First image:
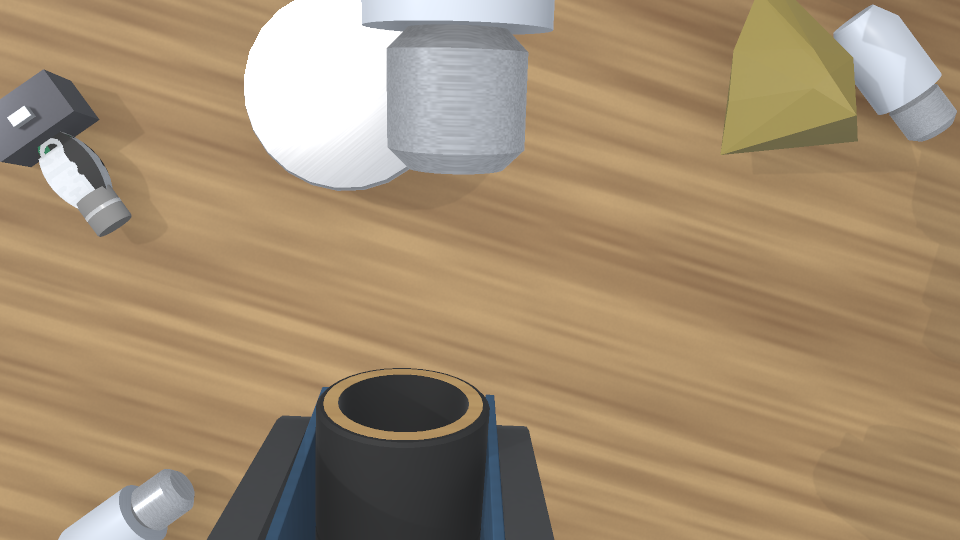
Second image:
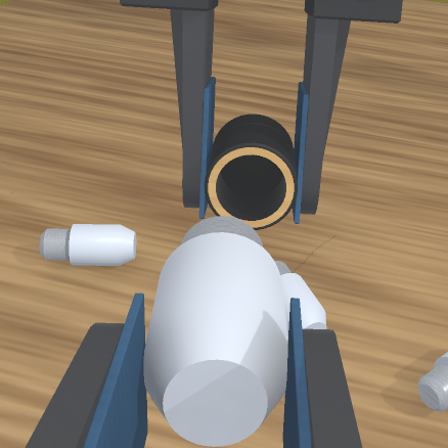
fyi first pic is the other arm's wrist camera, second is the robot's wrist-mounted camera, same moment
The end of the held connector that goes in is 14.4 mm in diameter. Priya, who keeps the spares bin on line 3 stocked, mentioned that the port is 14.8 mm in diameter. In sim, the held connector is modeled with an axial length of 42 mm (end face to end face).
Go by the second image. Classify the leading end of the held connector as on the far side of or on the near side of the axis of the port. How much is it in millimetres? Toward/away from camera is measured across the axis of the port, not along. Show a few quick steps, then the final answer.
The second image: tip at (222, 249), port at (251, 188)
The first image: tip at (455, 168), port at (404, 401)
Let g be the gap along the axis, d the offset away from the second image's camera, and s the offset to the right in the second image
s ≈ -4.4 mm
In the second image it looks 10.8 mm out along the axis: 0.36 g + 0.93 d + 0.04 s = 10.8
In the first image it looks 24.4 mm out along the axis: 0.9 g + 0.44 d + 0.04 s = 24.4
Solving: g = 26.6 mm, d = 1.5 mm
Answer: Far side, 1.5 mm

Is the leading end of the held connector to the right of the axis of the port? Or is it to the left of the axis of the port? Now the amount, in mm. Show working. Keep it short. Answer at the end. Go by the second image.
Tip at (222, 249), port at (251, 188)
Gap along the axis ≈ 26.5 mm
Pushed straight in, it lands at (229, 194)
Its miss has a component of 20.9 px left
Scale that way ≈ 4.8 px/mm
Offset = 20.9 / 4.8 = 4.4 mm
Answer: Left, 4.4 mm

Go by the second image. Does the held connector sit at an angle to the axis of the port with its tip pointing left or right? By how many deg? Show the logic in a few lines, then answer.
Tip at (222, 249)
30 mm back along its center line: (217, 346)
If it were straight, that would be at (209, 345)
The difference has a component of 8.7 px right
At about 7.44 px/mm, that's 8.7 / 7.44 = 1.2 mm
Its back end leans asin(1.2 / 30) = 2° that way, so its tip points left
Answer: Left, 2 deg
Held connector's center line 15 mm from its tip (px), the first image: (458, 17)
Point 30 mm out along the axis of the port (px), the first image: (414, 132)
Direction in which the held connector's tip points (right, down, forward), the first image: [-0.03, 0.96, 0.27]
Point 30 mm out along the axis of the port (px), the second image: (247, 251)
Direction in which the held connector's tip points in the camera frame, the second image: [-0.05, -0.34, 0.94]
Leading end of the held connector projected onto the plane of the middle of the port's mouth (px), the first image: (443, 396)

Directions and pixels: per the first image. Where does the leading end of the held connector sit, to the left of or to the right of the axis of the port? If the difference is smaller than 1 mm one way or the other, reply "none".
Right
